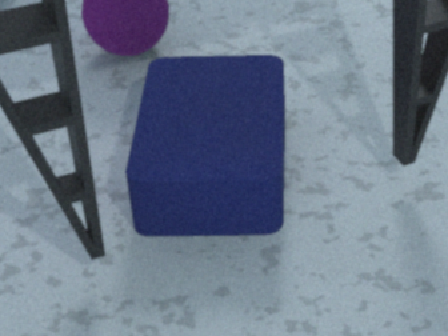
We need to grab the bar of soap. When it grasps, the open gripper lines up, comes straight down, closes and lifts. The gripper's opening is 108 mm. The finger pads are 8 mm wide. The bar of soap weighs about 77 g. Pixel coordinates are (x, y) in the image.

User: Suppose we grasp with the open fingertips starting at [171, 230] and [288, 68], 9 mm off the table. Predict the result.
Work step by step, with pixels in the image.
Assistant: Way in: clear.
The fingers overlap it by 15 mm from their tips.
Width at the pads: 86 mm
Once gripped, the pads press on it about 10° from head-on.
Weight: about 77 g
Center of mass: [212, 140], 7 mm horizontally from the middle of where it's gripped
The pads can hold that.
Answer: It's held firmly, and lifts cleanly.
